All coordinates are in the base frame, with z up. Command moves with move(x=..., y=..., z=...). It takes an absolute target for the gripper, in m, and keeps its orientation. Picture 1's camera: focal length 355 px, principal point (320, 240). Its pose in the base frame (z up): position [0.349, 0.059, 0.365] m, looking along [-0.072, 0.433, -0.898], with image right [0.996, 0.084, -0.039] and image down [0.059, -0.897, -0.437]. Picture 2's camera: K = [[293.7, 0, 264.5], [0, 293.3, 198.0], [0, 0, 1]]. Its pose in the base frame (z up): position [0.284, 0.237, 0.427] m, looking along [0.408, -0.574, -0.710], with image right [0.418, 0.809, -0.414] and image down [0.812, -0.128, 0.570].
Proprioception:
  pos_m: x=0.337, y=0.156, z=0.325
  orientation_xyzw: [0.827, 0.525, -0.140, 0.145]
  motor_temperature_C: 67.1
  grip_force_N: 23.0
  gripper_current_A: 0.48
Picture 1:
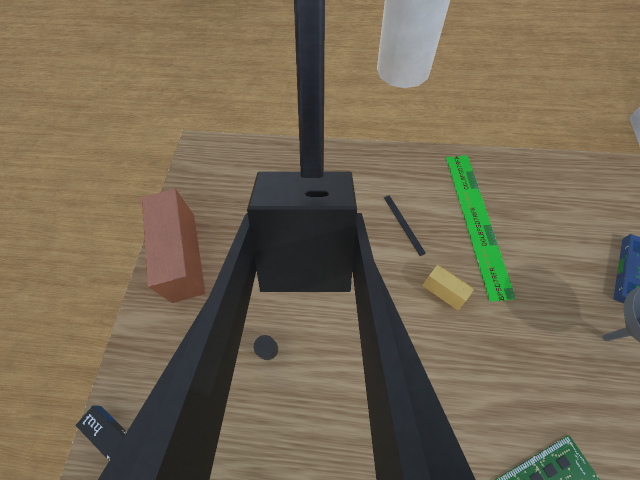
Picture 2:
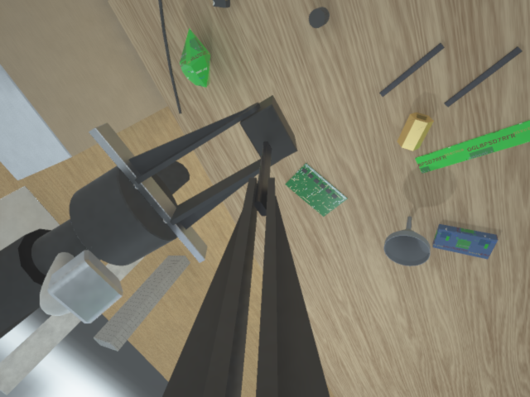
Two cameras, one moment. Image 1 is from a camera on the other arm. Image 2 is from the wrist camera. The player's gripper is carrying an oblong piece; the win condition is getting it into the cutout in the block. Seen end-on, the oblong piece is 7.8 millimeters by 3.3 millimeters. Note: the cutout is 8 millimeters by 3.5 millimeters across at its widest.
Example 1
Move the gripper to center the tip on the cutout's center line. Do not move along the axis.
move(x=0.339, y=0.155, z=0.325)

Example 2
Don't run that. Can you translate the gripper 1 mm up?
move(x=0.337, y=0.156, z=0.326)
